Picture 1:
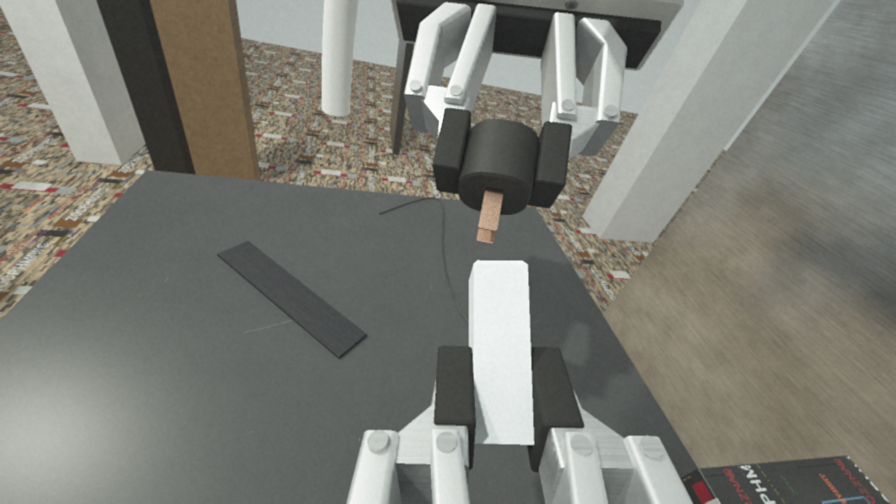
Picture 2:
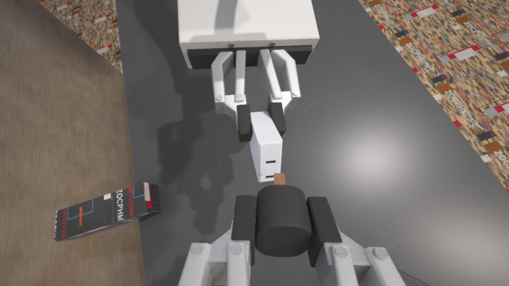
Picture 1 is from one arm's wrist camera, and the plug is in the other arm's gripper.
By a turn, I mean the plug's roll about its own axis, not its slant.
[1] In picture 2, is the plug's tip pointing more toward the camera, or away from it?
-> away
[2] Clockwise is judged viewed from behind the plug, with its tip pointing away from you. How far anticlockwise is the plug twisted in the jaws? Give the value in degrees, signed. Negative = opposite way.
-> 0
